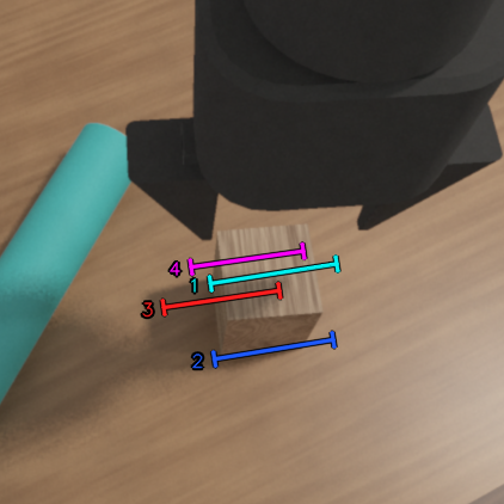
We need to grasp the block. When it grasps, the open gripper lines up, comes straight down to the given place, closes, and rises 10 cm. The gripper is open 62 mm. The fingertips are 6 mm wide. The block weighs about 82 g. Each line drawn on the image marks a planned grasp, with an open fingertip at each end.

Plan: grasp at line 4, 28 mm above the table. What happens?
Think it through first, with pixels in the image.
Open fingertips: (191, 267) and (303, 251)
Way in: clear.
The fingers overlap it by 36 mm from their tips.
Width at the pads: 45 mm
Once gripped, the pads press on it head-on.
Weight: about 82 g
Center of mass: (262, 293), 23 mm horizontally from the middle of where it's gripped
The pads can hold that.
Answer: It's held firmly, and lifts cleanly.
